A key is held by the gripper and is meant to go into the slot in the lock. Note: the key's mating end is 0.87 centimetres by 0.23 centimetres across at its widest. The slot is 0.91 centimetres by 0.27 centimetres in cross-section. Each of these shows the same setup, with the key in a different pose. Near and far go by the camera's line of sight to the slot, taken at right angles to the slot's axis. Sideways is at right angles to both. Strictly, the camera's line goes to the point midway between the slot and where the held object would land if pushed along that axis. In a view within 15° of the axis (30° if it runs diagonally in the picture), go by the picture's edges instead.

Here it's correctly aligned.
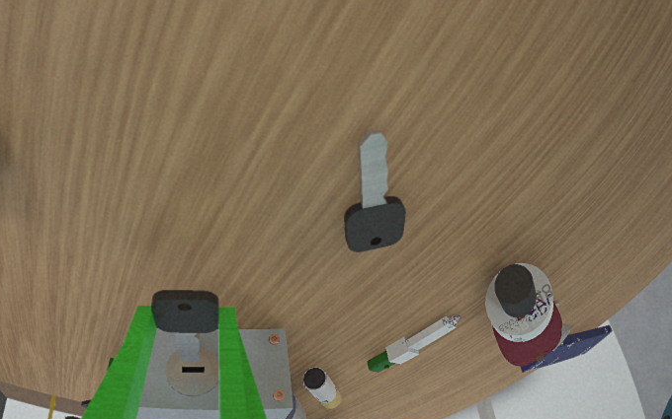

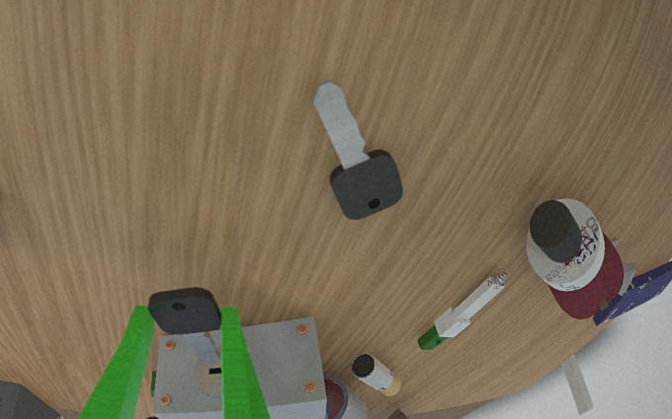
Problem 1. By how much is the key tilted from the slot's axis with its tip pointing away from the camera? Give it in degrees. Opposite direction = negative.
0
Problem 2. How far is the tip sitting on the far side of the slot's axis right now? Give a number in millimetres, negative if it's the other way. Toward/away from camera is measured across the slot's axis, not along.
0.0
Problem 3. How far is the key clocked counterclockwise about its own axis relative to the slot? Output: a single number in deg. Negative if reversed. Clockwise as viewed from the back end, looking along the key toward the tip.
0
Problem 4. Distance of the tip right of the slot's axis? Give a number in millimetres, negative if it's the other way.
0.1
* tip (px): [214, 360]

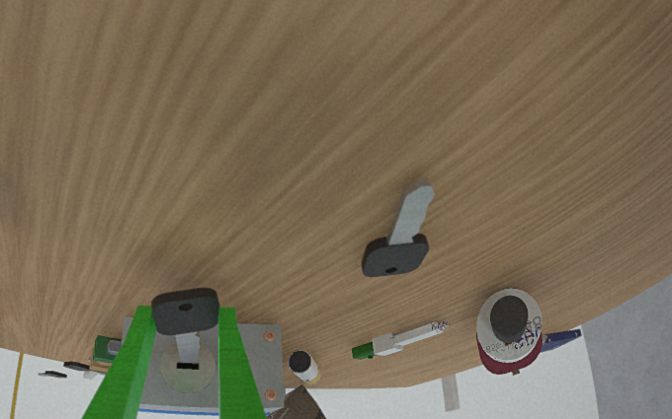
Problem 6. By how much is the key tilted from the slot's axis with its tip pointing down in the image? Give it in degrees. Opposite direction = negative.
11
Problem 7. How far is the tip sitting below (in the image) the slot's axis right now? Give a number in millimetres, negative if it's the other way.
-0.8
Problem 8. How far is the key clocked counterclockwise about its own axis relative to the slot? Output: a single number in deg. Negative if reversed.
11
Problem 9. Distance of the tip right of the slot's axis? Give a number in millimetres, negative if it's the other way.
1.2
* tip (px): [191, 359]

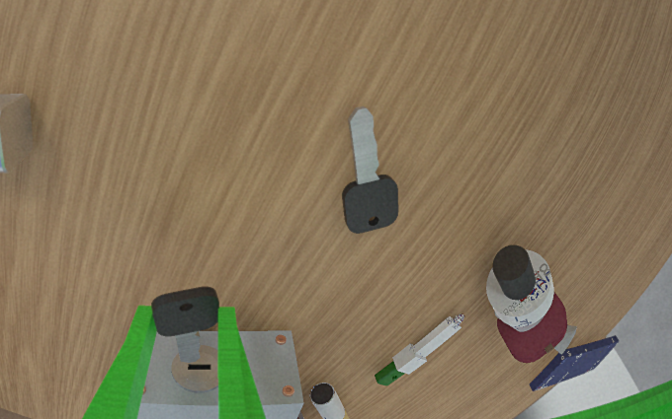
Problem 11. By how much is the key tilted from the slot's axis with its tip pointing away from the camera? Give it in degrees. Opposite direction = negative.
11
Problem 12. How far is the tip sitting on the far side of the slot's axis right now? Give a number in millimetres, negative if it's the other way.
-0.9
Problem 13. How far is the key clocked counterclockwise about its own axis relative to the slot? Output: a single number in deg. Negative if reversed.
15
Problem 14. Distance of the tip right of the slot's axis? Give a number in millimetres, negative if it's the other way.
-2.8
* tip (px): [191, 359]

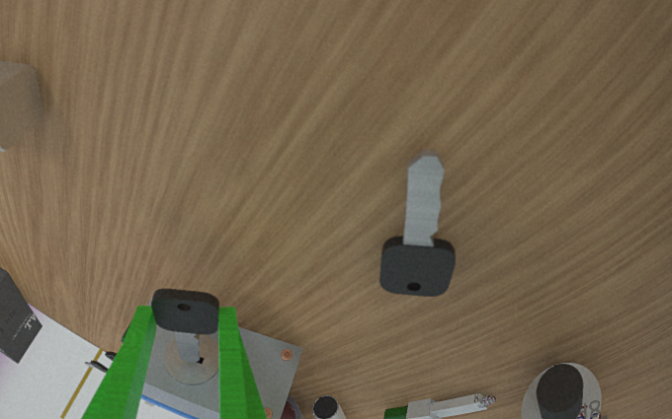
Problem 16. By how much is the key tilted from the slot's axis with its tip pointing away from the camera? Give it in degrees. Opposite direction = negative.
-3
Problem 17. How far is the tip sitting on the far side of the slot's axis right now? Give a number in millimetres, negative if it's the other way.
-2.1
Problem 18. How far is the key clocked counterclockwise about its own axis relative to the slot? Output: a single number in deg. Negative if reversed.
16
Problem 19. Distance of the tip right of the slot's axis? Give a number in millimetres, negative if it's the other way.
-0.4
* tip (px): [191, 359]

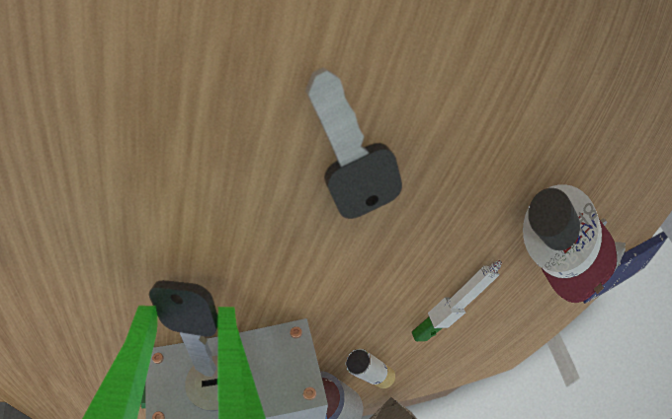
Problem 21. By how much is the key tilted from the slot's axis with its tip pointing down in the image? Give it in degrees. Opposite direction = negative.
14
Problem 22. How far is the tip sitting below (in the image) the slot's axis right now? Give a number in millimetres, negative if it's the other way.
-1.6
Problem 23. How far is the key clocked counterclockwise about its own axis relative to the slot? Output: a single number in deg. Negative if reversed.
-22
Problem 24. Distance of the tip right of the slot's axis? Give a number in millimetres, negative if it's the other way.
-0.1
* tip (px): [209, 373]

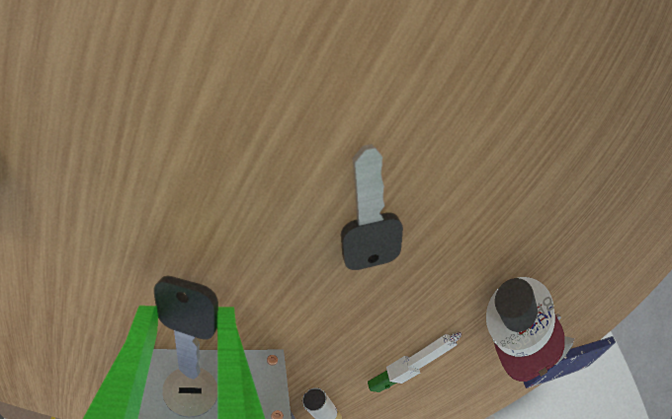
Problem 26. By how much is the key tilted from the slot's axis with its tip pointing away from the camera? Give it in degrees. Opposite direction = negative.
-11
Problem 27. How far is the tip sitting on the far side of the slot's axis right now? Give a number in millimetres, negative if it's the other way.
-0.2
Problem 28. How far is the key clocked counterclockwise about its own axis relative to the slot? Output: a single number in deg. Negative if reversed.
-23
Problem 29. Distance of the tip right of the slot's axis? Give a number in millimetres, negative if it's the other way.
1.4
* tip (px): [191, 376]

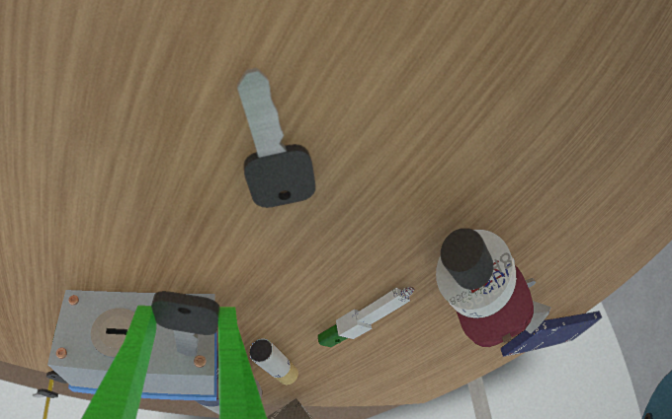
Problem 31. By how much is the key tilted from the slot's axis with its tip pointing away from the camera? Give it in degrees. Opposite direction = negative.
3
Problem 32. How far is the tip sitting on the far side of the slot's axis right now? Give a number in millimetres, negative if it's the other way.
-20.0
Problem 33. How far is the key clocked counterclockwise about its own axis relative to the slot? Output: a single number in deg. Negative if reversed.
-8
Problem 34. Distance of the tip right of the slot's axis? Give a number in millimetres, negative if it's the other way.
24.1
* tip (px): [189, 353]
